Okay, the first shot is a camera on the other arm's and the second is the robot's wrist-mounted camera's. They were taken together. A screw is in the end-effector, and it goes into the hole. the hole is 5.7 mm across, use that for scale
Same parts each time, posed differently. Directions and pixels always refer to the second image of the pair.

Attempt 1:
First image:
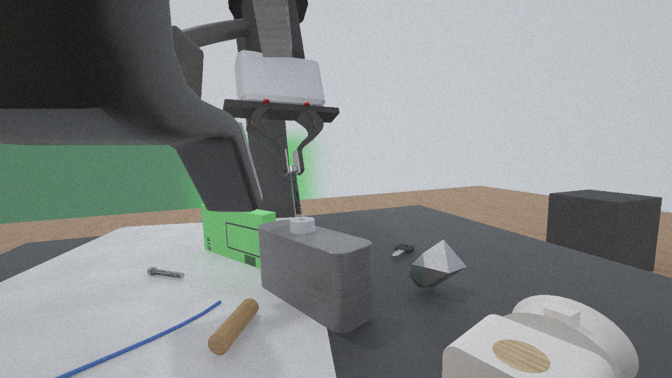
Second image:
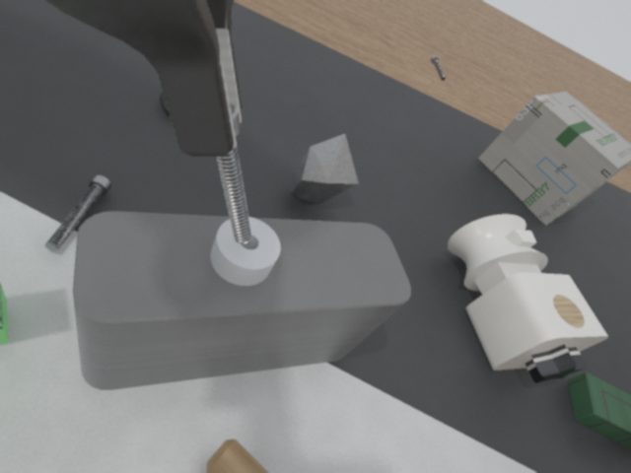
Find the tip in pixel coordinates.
[243, 237]
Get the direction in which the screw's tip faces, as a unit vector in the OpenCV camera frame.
[0.00, 0.66, 0.75]

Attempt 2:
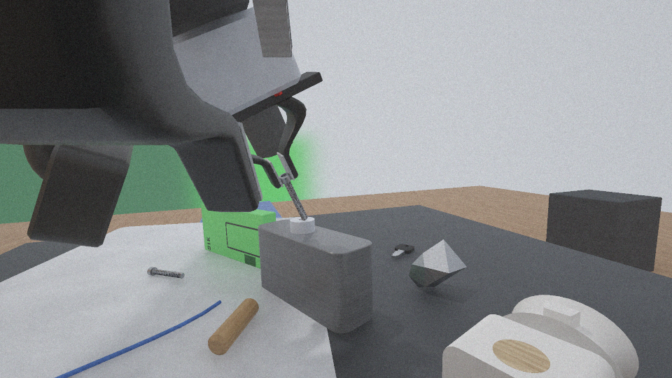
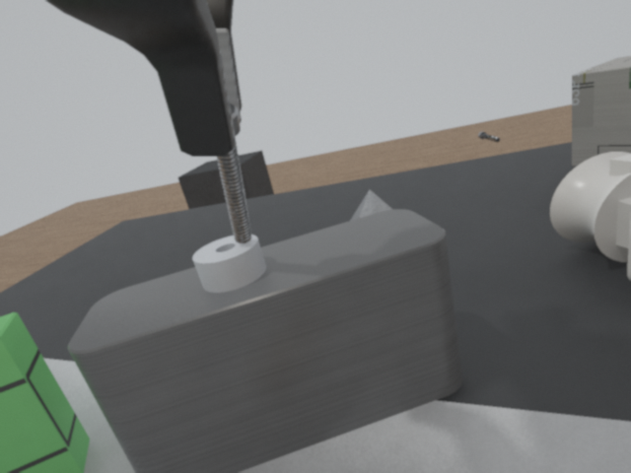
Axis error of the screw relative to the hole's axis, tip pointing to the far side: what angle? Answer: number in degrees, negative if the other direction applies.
30
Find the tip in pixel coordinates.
[243, 237]
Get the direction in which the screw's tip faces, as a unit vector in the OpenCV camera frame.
[0.00, 0.66, 0.75]

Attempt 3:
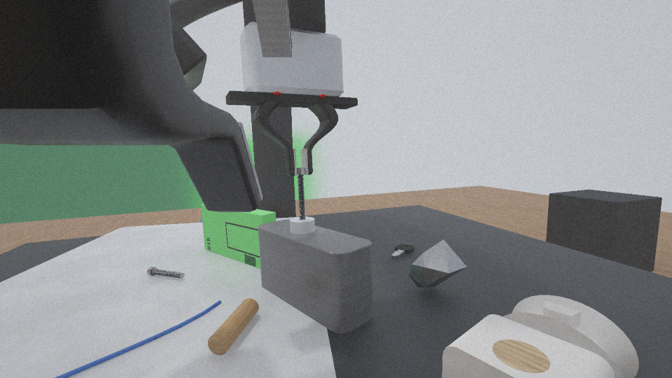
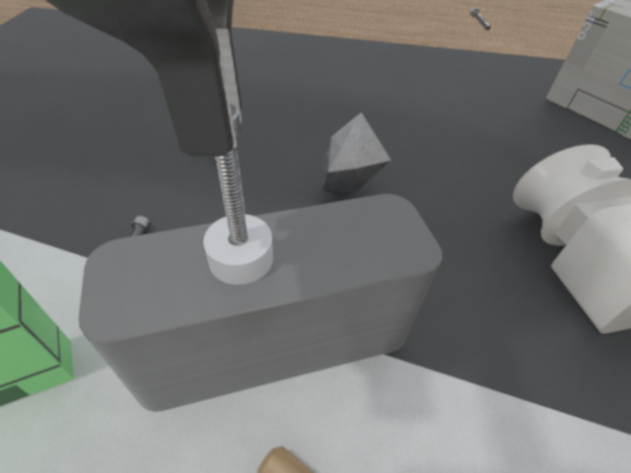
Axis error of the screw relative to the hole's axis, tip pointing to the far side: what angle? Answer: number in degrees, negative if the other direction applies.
0
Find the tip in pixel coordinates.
[239, 238]
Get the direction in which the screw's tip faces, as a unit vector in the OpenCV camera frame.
[-0.03, 0.66, 0.75]

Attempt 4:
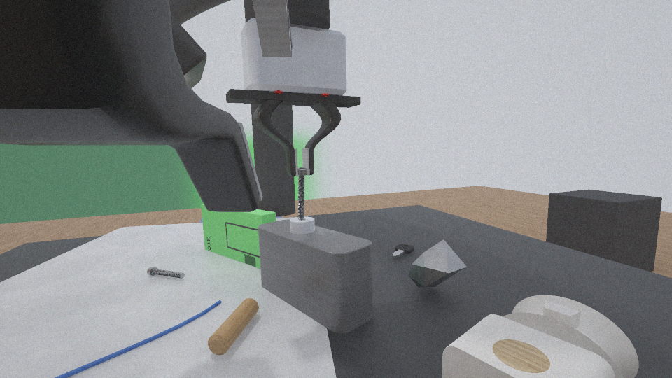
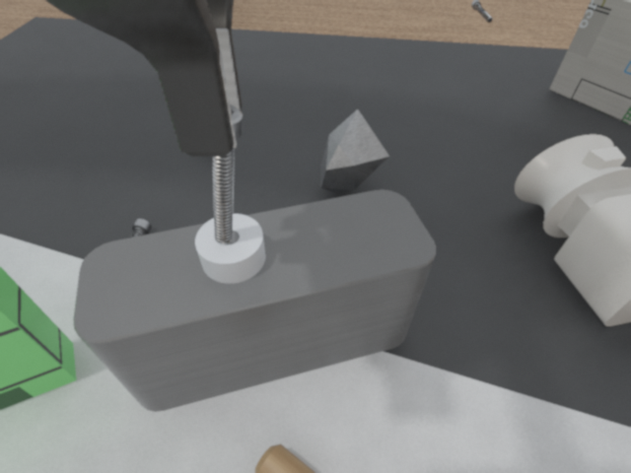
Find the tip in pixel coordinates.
[223, 238]
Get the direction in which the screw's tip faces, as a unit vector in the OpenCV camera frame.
[-0.16, 0.66, 0.74]
